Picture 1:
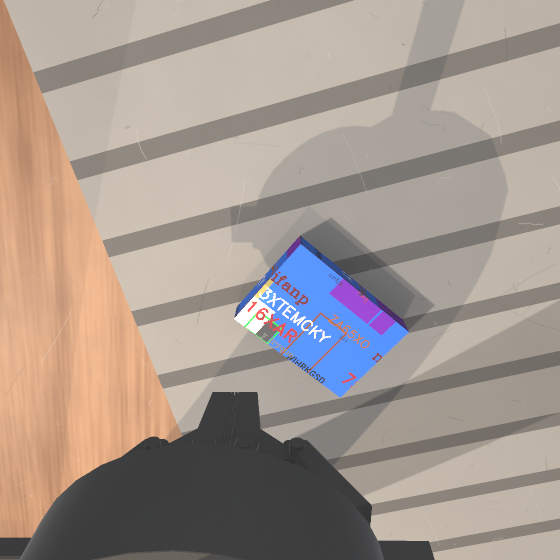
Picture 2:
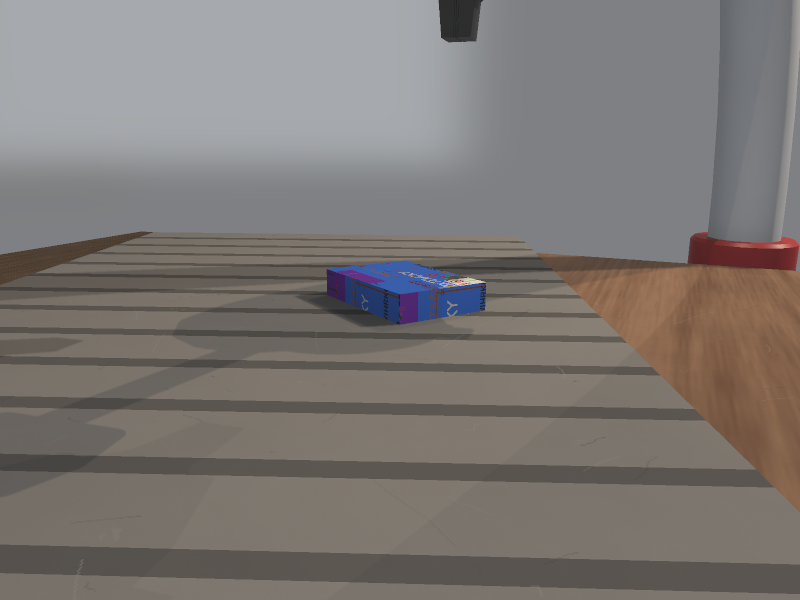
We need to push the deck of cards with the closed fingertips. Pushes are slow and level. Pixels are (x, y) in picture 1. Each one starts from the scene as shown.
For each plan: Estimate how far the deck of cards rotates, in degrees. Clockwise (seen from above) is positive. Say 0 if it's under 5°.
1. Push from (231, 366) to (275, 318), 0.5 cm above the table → 20
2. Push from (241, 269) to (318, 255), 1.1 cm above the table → 30
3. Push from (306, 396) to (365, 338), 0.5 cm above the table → -45
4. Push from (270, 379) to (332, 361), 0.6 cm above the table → -29
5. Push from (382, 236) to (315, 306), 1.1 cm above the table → -27
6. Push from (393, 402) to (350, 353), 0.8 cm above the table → 0
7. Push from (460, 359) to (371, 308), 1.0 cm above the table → -22
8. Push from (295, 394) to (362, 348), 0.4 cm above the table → -40
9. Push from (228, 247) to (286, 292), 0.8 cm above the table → 0
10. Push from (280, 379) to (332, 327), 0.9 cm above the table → -35
